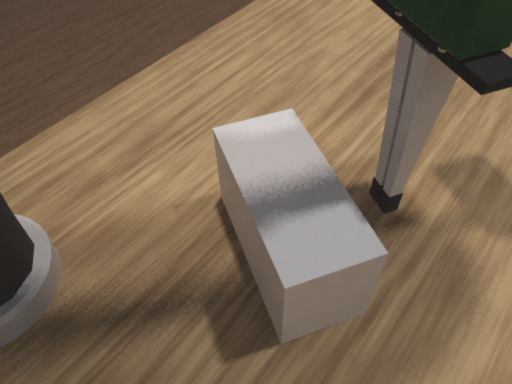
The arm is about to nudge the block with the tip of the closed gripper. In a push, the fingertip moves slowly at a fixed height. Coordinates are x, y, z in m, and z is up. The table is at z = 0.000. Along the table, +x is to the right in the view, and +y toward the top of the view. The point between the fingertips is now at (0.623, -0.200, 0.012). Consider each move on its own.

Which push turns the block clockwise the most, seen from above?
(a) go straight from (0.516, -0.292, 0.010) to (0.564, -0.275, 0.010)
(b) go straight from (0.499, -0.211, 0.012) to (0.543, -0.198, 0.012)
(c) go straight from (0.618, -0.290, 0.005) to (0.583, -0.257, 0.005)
(b)

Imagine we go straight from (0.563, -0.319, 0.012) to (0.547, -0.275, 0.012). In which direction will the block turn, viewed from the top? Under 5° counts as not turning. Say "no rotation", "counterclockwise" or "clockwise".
clockwise

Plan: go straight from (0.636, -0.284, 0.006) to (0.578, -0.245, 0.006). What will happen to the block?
It slides, and turns clockwise by about 10° (seen from above).

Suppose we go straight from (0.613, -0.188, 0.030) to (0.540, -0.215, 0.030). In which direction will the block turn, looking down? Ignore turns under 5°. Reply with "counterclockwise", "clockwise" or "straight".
counterclockwise

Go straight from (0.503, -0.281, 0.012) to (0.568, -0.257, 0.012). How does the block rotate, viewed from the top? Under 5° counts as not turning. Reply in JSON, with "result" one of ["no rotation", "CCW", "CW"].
{"result": "CCW"}

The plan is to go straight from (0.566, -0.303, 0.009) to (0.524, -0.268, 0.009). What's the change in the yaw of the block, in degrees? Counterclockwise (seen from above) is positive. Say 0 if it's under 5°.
-29

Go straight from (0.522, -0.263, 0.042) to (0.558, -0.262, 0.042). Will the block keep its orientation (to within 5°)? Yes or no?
No

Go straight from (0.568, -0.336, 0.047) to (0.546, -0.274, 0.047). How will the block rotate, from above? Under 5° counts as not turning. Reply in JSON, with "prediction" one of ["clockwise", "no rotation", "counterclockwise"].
{"prediction": "clockwise"}

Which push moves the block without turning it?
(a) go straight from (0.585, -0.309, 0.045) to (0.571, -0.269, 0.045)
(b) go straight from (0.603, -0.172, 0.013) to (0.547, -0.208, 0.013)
(a)

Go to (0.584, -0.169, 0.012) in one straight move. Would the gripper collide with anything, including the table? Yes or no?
No

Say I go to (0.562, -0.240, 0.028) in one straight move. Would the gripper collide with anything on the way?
Yes
